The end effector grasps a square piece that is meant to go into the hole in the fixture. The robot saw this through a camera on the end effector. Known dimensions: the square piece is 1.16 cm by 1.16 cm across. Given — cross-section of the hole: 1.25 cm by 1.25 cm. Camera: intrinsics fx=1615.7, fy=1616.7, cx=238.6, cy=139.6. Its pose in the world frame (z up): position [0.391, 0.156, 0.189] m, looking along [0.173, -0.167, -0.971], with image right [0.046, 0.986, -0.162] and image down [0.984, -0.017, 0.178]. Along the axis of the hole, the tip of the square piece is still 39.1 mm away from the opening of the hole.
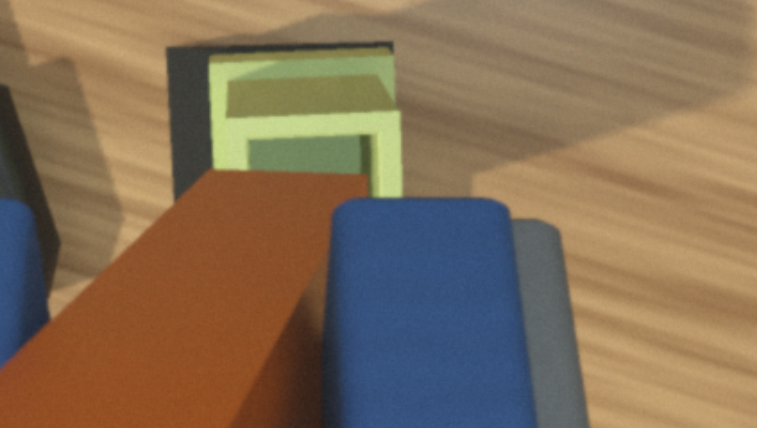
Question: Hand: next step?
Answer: Swing the square piece's back end 11° right, pivoting on its tip. Turn it 3° counterclockwise, as seen from its back end. Move the square piece 3.9 mm right and 4.7 mm down in the image. Then push it straight in.
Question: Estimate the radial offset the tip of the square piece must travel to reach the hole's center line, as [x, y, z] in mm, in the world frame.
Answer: [4.9, 3.6, -0.6]
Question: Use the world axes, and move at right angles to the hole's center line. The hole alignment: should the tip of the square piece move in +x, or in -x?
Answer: +x
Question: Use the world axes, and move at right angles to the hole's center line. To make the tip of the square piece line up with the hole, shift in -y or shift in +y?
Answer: +y
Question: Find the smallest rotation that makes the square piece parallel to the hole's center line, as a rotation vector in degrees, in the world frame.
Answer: [-11, 0, 0]
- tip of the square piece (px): [288, 249]
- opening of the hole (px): [315, 200]
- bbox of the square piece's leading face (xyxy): [210, 168, 368, 329]
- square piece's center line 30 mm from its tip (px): [203, 380]
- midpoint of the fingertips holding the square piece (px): [186, 301]
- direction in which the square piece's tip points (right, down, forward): [0.19, -0.18, 0.97]
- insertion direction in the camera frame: [0.00, -0.17, 0.98]
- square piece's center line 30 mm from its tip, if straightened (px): [304, 380]
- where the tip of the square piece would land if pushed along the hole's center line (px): [276, 152]
